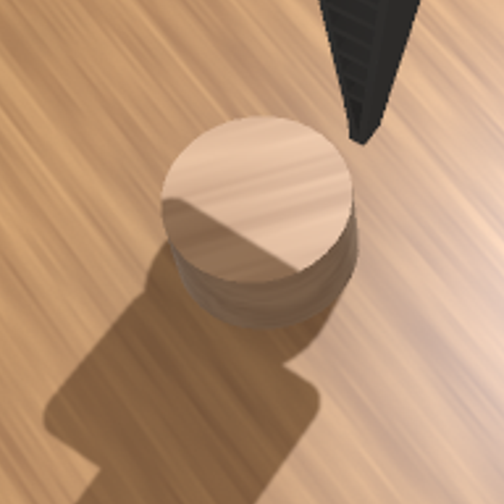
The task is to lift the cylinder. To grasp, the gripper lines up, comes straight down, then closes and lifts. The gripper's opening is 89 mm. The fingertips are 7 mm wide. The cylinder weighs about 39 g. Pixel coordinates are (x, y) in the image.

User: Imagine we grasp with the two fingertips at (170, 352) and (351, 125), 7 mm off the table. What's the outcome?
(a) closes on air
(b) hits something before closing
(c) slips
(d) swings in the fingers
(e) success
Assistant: e
